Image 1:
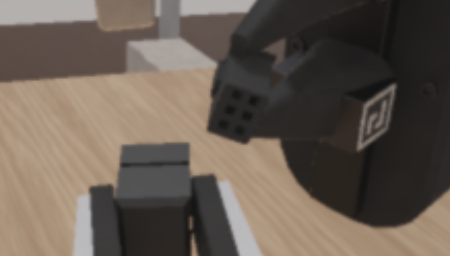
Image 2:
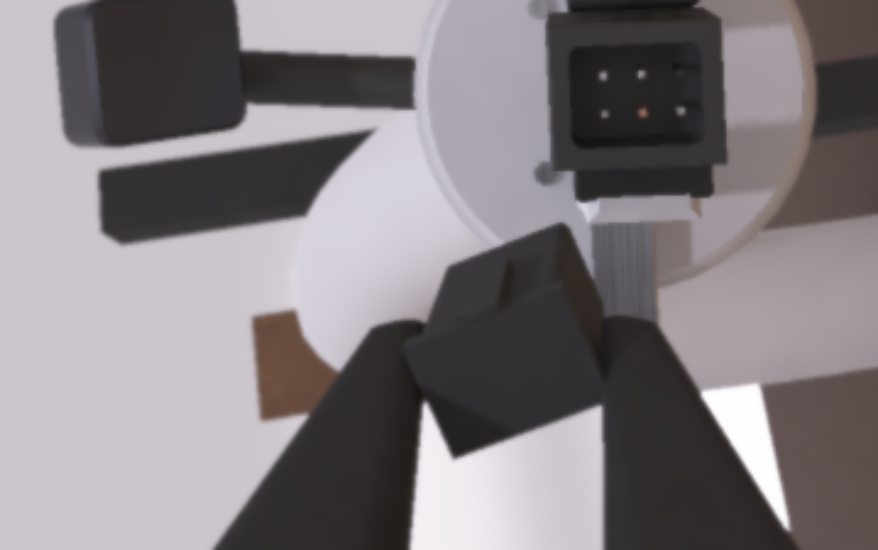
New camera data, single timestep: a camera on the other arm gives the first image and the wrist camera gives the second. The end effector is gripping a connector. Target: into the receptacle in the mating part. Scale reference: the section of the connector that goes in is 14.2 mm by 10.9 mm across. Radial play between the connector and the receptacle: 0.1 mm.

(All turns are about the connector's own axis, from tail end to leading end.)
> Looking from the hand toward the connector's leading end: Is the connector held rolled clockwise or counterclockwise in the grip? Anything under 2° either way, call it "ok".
Counterclockwise

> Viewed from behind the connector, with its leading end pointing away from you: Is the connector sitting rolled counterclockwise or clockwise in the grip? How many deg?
20.5° counterclockwise

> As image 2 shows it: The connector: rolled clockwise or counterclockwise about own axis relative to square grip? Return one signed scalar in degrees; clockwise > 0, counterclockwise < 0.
-20.5

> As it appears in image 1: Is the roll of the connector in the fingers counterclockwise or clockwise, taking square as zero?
Clockwise
